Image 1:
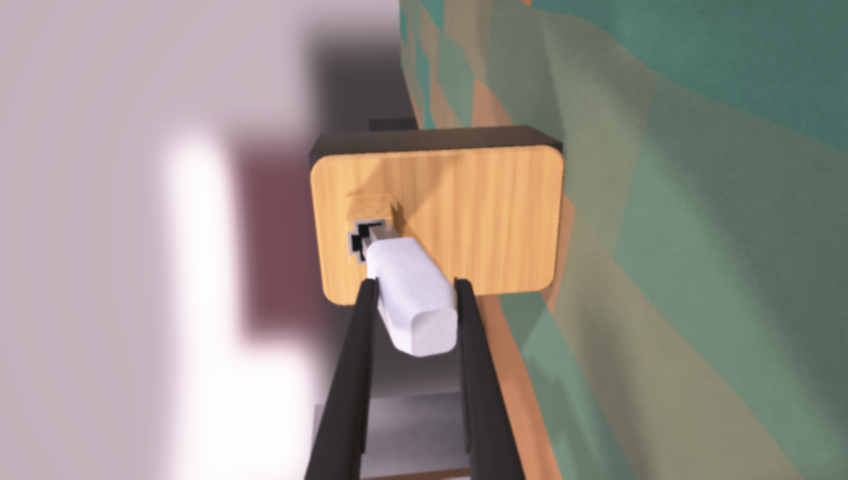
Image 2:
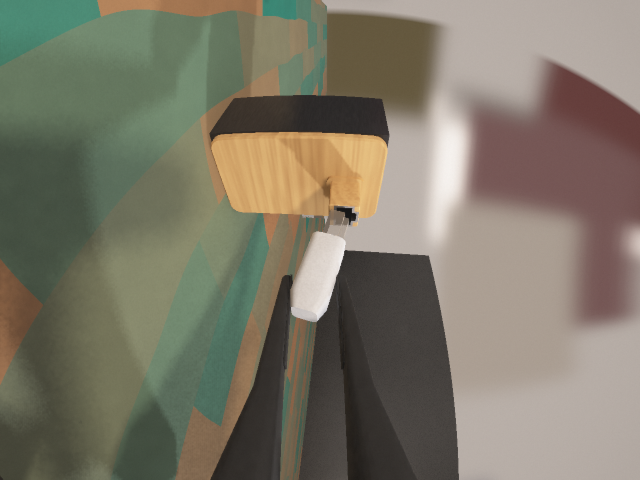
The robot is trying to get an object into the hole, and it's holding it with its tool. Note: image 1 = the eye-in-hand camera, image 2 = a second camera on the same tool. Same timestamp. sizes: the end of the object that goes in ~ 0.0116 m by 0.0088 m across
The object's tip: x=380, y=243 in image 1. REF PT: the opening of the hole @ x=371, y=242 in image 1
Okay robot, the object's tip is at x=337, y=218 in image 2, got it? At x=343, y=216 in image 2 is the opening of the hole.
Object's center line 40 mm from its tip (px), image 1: x=421, y=311
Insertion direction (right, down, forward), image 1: [-0.10, -0.37, 0.92]
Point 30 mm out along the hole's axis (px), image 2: x=340, y=272
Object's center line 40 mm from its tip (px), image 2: x=311, y=294
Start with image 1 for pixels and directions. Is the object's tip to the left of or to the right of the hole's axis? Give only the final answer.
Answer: Right
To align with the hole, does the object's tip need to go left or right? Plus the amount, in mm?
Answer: Left, 3 mm
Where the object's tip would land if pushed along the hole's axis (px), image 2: x=337, y=216
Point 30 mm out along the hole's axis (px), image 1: x=371, y=289
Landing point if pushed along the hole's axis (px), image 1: x=380, y=241
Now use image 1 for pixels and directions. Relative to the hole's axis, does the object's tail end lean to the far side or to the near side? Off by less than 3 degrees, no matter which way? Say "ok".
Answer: ok
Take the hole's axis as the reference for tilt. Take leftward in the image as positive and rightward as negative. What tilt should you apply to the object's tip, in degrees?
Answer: -12°
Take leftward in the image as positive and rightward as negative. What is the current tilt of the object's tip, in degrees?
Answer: 12°
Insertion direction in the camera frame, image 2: [0.09, -0.83, 0.55]
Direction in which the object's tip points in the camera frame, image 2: [0.29, -0.79, 0.54]
